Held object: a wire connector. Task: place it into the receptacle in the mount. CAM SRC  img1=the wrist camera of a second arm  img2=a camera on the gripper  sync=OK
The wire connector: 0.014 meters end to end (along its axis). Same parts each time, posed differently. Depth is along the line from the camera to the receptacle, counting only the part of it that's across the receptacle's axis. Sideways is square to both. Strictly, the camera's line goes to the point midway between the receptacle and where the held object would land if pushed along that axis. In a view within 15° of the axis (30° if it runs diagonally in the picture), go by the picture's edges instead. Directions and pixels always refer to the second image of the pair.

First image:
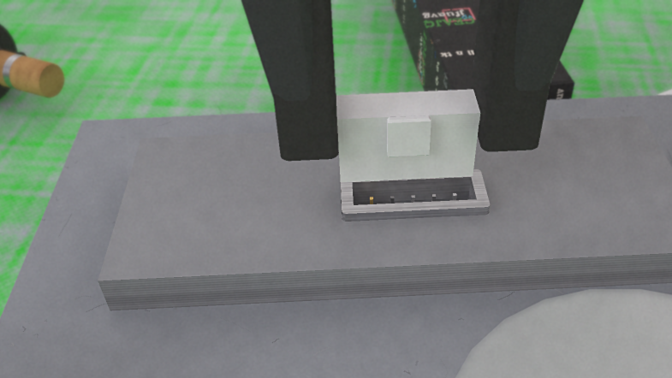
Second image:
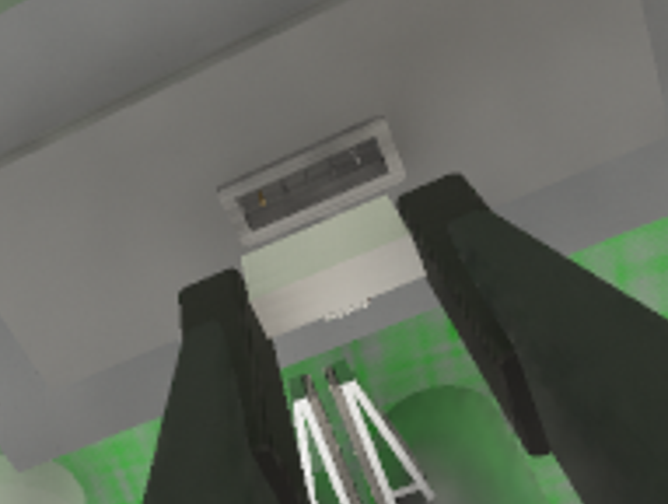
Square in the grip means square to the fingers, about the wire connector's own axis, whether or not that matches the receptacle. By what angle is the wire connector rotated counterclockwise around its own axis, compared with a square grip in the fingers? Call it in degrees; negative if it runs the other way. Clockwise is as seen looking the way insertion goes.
0
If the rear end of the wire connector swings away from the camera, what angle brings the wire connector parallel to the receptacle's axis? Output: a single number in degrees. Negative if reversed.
0
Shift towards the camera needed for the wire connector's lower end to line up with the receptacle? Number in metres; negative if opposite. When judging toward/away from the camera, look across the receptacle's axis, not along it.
0.005
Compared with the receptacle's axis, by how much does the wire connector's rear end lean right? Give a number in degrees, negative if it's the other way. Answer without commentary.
0
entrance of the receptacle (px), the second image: [311, 185]
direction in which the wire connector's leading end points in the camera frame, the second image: [0.00, -0.47, 0.88]
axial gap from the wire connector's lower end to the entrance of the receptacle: 0.010 m

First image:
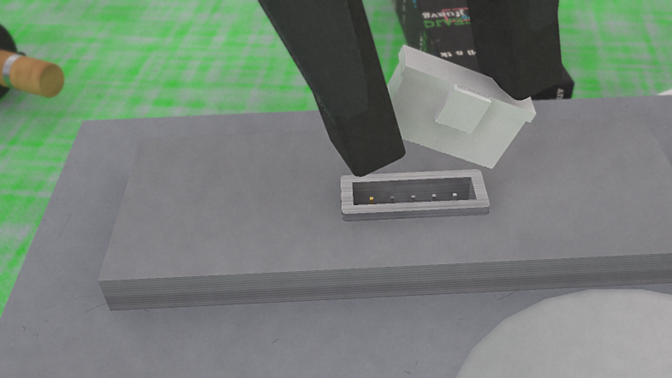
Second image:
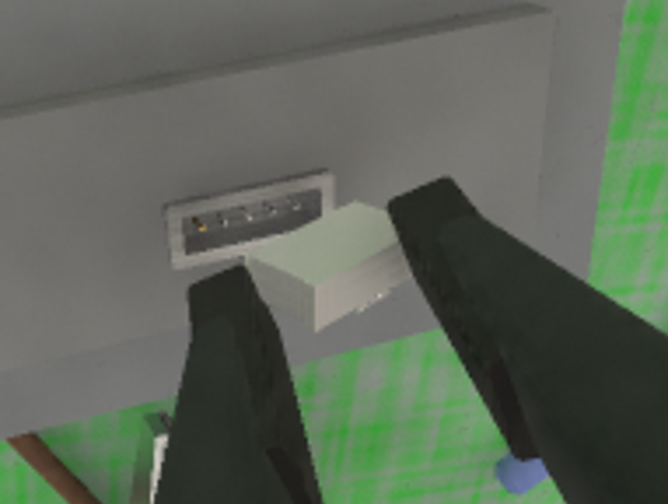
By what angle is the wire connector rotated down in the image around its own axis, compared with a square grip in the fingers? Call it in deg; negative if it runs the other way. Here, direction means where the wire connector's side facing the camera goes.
-26
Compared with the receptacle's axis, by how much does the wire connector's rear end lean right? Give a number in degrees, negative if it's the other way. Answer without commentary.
19
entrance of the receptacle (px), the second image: [253, 221]
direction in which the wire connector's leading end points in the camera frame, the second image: [-0.61, -0.32, 0.72]
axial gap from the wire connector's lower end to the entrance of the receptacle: 0.012 m

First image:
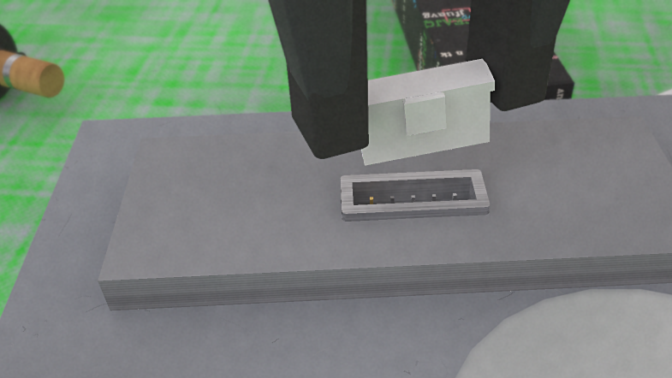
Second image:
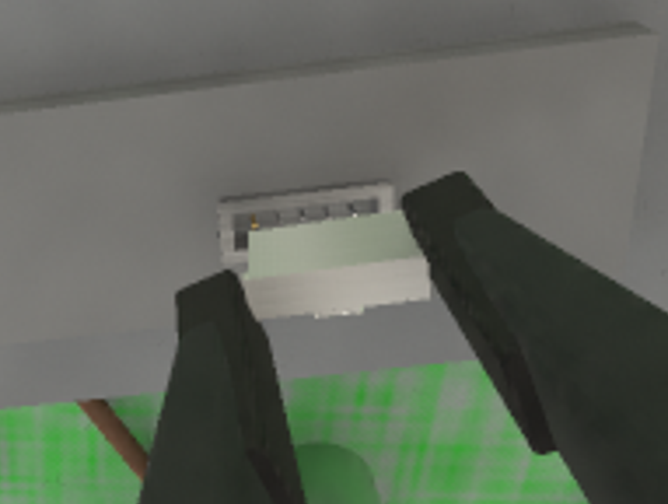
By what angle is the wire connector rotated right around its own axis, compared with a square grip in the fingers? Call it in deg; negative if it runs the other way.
14
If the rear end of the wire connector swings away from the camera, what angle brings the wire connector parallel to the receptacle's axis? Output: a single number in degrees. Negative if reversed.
-1
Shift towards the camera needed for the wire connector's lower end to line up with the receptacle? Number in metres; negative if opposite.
-0.002
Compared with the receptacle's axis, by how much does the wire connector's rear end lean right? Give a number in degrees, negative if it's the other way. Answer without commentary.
-7
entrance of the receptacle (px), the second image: [306, 224]
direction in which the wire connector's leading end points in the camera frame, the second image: [0.10, -0.53, 0.84]
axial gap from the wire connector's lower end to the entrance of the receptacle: 0.010 m
